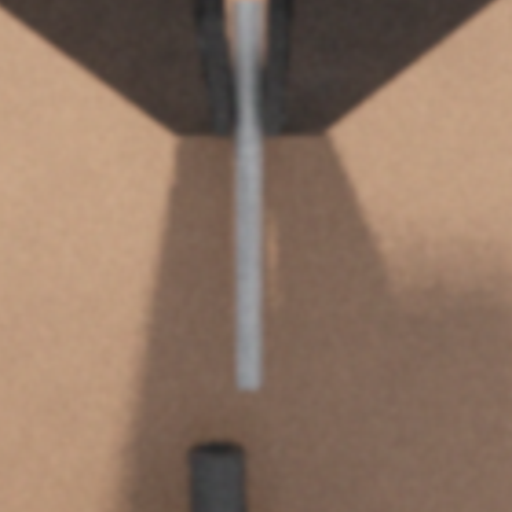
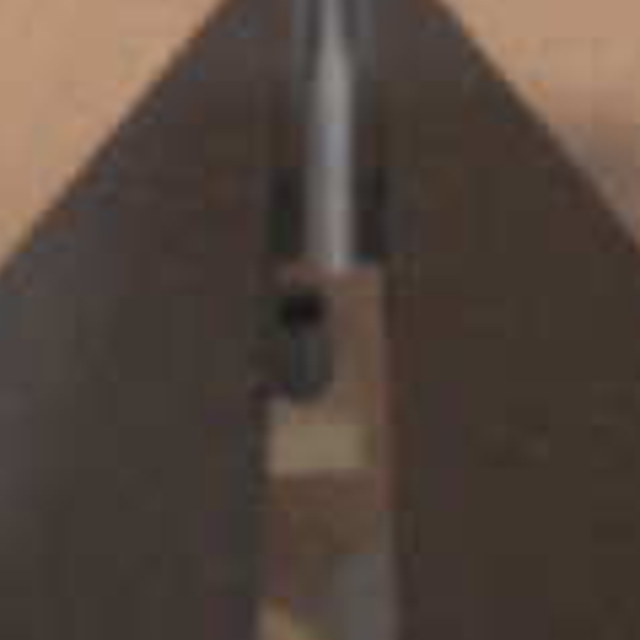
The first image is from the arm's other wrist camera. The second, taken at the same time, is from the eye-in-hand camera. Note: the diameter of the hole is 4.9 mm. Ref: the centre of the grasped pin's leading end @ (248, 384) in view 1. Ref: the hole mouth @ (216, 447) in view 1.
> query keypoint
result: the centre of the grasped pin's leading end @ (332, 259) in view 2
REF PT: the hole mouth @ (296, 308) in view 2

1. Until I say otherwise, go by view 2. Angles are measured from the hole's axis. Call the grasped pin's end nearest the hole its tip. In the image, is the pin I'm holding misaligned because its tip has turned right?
No
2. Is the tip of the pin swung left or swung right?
It's swung left.
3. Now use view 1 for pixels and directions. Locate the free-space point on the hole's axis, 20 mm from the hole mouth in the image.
(210, 298)
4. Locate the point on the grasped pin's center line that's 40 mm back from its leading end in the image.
(247, 72)
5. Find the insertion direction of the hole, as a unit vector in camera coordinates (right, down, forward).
[0.03, 0.99, 0.16]
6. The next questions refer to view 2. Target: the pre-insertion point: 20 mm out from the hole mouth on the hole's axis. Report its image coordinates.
(288, 191)
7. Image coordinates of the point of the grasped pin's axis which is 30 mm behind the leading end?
(332, 71)
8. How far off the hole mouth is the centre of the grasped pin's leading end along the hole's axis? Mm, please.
8.3 mm
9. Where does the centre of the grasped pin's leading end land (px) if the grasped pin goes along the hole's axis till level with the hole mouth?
(334, 306)
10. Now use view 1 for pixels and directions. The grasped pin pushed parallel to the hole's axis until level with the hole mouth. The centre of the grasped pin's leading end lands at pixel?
(250, 446)
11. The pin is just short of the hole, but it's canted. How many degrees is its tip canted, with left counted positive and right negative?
+2°
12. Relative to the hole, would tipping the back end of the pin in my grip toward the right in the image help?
No
